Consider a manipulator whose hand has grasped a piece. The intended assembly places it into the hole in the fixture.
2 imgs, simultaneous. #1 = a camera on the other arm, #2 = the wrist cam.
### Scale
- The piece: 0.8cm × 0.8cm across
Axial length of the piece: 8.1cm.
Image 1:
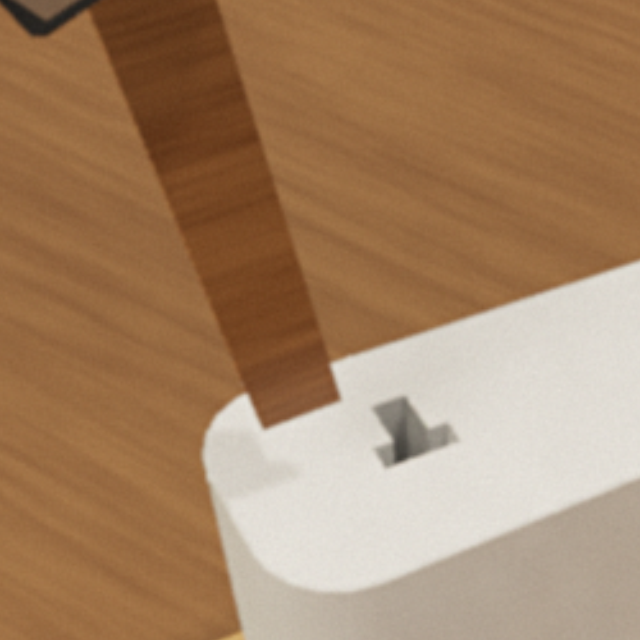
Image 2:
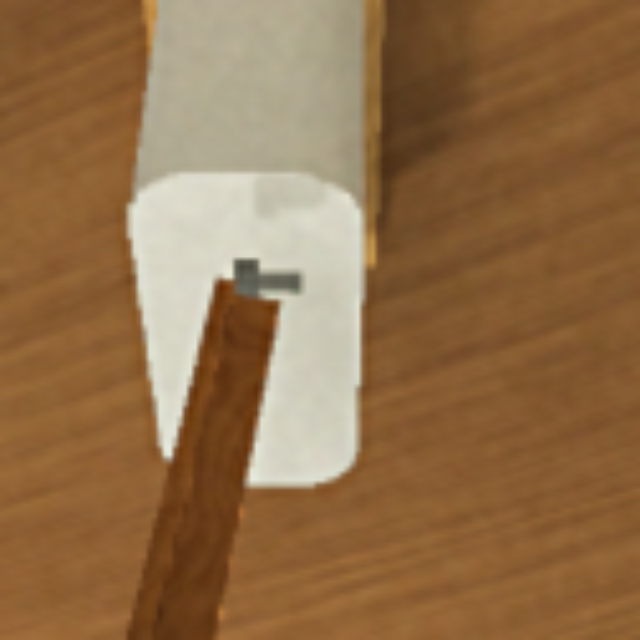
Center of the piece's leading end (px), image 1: (288, 386)
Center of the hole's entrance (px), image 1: (405, 426)
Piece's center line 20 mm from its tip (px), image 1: (241, 257)
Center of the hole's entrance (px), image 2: (268, 282)
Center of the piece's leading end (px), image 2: (247, 304)
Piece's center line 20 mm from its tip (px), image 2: (221, 424)
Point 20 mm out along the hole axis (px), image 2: (261, 405)
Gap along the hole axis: 13.9 mm
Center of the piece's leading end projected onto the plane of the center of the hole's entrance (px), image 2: (253, 219)
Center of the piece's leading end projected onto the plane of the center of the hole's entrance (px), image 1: (302, 476)
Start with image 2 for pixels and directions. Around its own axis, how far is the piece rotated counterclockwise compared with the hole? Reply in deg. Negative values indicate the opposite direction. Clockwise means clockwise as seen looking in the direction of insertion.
-4.0
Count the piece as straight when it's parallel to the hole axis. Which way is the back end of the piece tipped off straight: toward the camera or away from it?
The back end is tipped toward the camera.
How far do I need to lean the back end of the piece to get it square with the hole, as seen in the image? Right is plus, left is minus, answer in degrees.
5.8°
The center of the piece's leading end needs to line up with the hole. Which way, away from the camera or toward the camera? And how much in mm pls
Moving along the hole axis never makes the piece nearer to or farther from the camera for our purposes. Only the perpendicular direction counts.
Away, 12.4 mm
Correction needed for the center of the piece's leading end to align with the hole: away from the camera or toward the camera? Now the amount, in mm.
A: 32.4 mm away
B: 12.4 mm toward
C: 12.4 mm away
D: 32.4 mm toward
C
